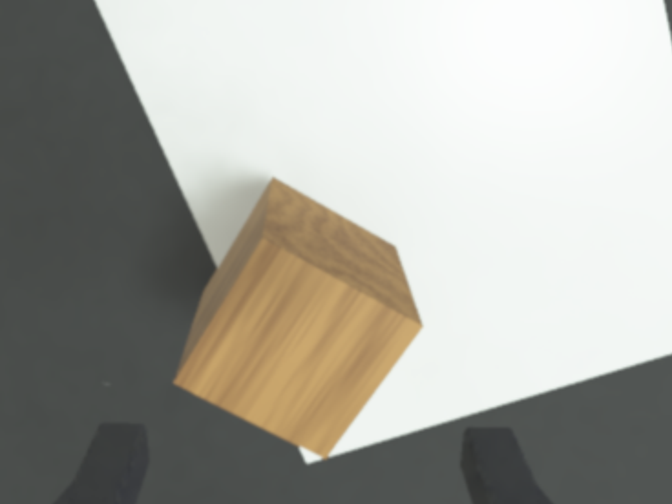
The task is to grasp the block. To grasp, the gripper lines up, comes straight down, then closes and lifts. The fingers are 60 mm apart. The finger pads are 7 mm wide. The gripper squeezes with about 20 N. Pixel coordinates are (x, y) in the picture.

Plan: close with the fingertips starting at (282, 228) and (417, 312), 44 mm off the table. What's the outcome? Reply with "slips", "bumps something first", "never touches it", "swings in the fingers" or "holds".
bumps something first
